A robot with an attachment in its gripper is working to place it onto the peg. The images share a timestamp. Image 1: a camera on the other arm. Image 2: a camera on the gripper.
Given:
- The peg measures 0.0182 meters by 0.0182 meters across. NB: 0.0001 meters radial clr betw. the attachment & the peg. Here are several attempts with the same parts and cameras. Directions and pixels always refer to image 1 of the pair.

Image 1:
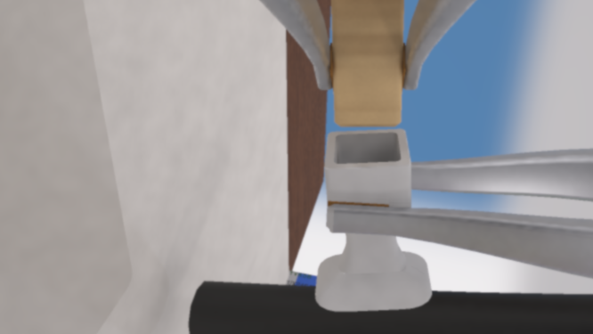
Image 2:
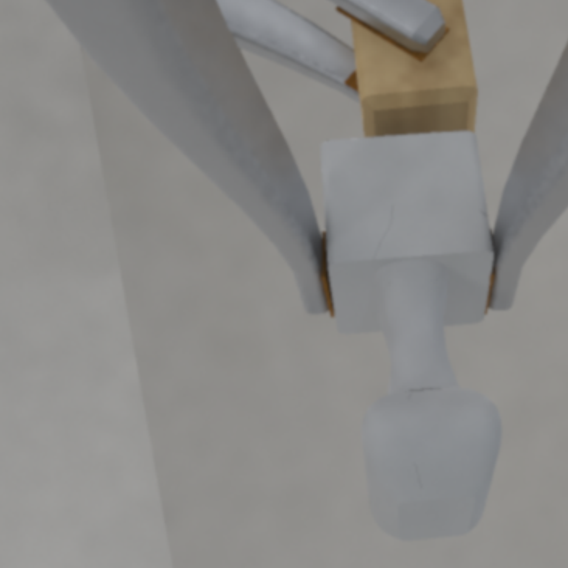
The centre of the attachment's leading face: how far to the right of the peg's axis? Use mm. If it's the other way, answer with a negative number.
-0.2
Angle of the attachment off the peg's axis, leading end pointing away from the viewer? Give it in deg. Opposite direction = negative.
1
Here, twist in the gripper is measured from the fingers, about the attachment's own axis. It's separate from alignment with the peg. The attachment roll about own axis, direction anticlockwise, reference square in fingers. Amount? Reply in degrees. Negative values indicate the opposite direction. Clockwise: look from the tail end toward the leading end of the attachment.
-1
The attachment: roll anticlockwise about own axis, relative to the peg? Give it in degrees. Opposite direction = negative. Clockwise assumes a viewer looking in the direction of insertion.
-1
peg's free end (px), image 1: [367, 115]

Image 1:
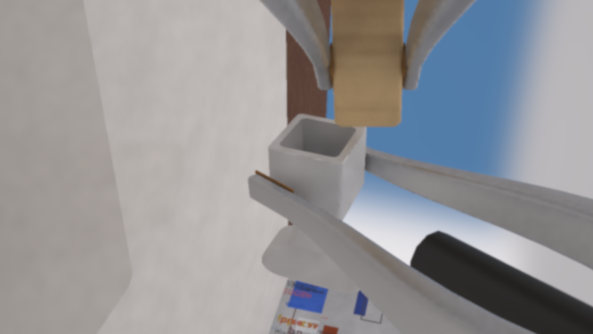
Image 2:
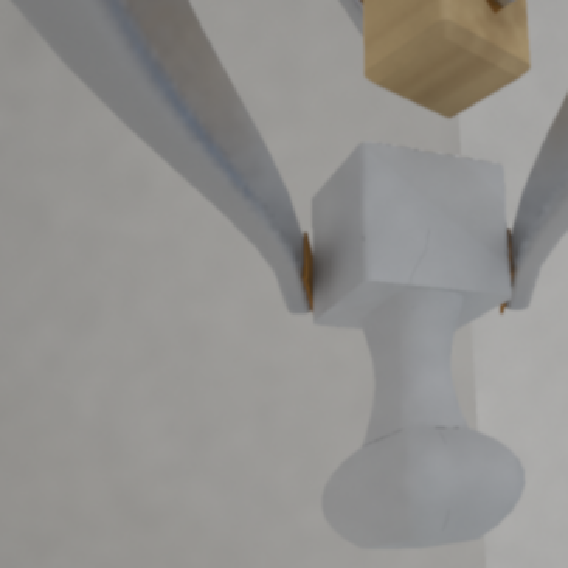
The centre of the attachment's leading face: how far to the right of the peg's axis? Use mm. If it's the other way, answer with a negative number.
-14.4
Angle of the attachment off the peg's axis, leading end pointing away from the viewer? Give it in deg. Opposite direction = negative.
-3
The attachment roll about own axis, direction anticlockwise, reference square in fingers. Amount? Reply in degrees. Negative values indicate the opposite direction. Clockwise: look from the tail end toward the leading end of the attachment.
-24
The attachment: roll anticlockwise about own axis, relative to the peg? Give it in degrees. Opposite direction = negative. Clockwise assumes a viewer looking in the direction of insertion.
18
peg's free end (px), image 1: [367, 115]

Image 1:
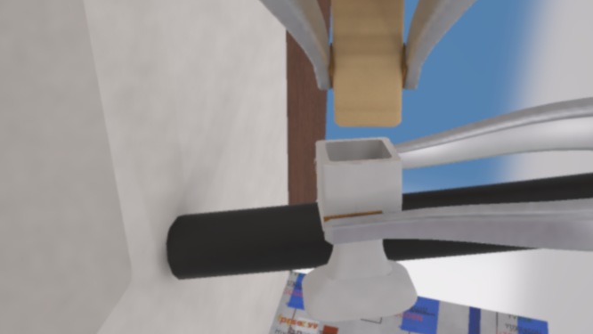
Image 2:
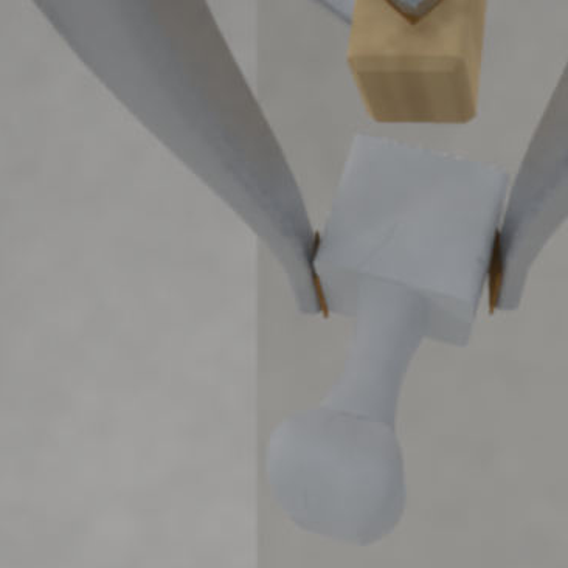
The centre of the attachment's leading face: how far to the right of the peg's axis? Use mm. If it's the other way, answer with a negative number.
-3.2
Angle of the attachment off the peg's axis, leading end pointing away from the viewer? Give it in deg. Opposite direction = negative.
10
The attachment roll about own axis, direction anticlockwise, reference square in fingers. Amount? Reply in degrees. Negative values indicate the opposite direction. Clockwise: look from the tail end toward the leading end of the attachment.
0
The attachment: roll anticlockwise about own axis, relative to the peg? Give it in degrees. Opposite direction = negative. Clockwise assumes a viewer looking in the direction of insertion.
-9
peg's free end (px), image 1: [367, 115]

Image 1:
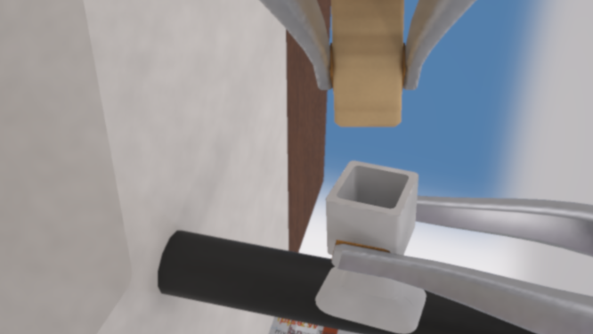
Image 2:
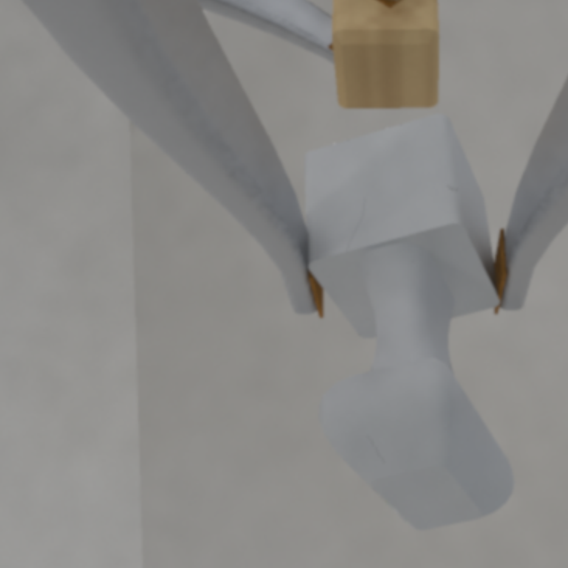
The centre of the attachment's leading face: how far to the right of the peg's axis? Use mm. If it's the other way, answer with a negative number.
1.8
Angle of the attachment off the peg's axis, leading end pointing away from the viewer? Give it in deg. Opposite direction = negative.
-4
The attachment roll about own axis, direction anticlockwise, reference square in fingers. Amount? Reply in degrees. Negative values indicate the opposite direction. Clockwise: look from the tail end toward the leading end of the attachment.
18
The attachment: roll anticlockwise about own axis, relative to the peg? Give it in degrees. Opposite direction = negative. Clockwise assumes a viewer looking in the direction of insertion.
18
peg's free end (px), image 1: [367, 115]

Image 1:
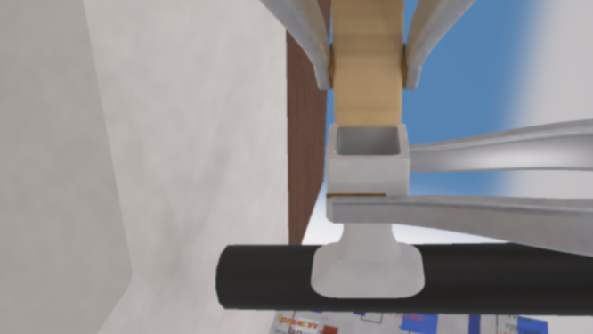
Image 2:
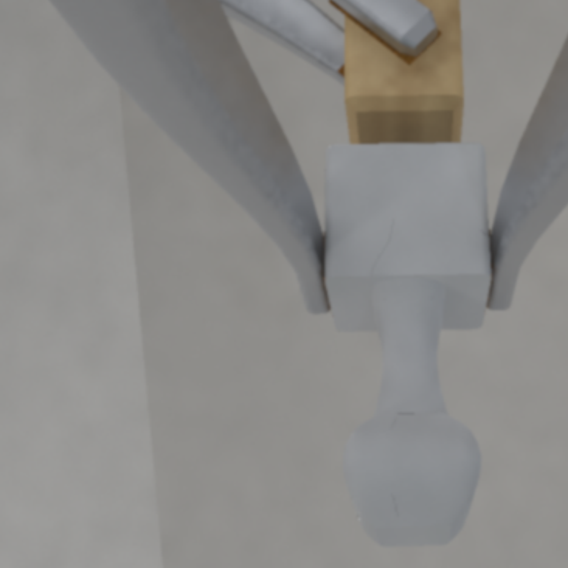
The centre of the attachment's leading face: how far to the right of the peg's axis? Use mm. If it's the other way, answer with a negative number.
0.0
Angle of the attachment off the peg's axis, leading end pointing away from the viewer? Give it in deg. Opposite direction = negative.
0
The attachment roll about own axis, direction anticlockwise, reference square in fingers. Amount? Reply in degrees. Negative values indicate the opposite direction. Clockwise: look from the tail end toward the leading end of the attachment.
0
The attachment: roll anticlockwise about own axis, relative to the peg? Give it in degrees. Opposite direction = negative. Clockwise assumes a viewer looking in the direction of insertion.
0
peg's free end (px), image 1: [367, 115]
